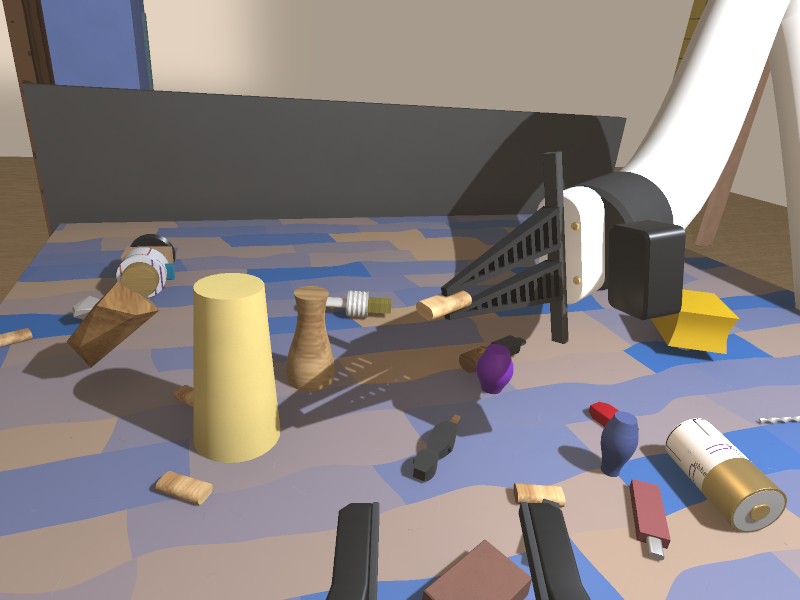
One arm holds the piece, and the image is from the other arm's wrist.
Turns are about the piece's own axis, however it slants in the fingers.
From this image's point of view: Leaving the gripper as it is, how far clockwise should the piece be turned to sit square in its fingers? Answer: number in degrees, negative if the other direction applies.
-15.5
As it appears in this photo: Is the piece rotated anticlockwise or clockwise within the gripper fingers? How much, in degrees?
15.5 deg clockwise
